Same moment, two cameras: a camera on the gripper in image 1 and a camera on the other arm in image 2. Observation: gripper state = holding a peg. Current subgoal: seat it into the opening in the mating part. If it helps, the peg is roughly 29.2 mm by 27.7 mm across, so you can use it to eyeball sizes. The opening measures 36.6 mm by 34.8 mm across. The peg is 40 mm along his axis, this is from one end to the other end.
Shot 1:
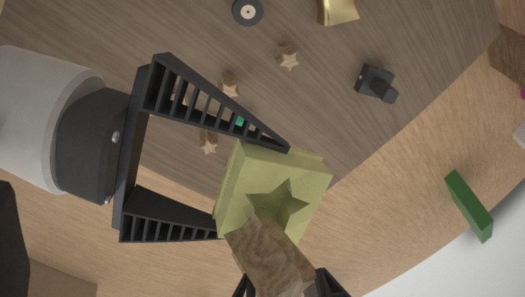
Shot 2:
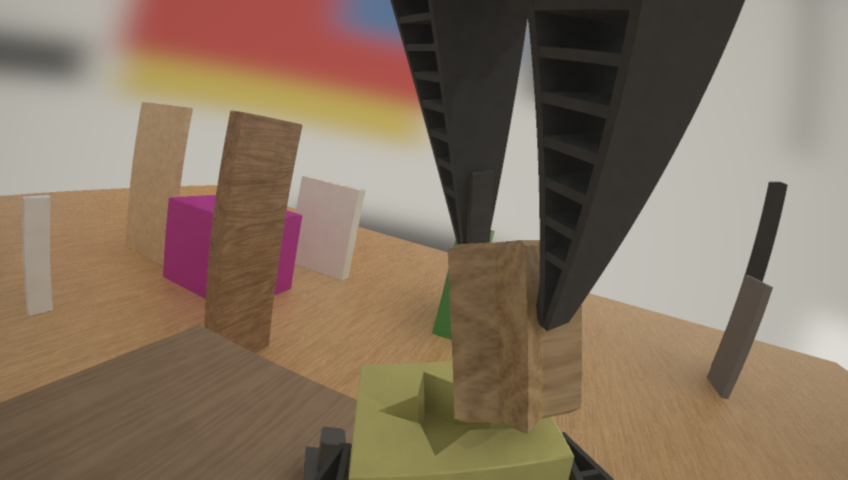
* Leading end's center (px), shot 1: (248, 232)
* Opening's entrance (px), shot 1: (275, 208)
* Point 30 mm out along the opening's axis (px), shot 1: (293, 250)
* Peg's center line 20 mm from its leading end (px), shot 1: (268, 261)
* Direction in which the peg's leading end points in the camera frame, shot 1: [-0.49, -0.46, 0.75]
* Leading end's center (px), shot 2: (516, 412)
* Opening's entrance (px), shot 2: (451, 406)
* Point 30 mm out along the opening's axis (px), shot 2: (451, 301)
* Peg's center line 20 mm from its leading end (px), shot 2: (514, 330)
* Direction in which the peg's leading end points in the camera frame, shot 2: [0.05, 1.00, -0.05]
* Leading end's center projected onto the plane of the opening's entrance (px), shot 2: (514, 428)
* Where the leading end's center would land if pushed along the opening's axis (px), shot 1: (246, 226)

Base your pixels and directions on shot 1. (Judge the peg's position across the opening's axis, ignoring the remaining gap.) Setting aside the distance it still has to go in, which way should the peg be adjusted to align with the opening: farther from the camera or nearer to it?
Nearer

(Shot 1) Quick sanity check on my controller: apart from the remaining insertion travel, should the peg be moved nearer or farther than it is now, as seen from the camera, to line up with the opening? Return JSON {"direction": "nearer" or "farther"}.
{"direction": "nearer"}

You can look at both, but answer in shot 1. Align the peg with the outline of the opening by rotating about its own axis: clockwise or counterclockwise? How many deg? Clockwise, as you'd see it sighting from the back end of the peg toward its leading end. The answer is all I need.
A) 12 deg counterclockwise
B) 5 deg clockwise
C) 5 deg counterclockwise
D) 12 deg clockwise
D

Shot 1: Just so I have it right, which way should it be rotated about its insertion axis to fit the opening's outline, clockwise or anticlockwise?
Clockwise

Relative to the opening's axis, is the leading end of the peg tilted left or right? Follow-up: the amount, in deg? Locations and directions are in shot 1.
Left, 14 deg

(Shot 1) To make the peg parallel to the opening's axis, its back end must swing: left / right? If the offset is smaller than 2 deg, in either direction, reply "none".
Left

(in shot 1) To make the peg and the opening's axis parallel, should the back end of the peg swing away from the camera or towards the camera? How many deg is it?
Towards, 9 deg

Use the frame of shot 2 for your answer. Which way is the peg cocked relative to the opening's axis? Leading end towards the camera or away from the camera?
Towards

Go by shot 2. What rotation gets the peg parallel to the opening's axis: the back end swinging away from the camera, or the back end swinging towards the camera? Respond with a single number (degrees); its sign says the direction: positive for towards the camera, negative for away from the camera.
+17

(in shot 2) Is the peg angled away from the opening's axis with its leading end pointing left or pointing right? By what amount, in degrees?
Right, 4 deg

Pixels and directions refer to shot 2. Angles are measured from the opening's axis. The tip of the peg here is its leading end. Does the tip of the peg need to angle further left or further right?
Further left
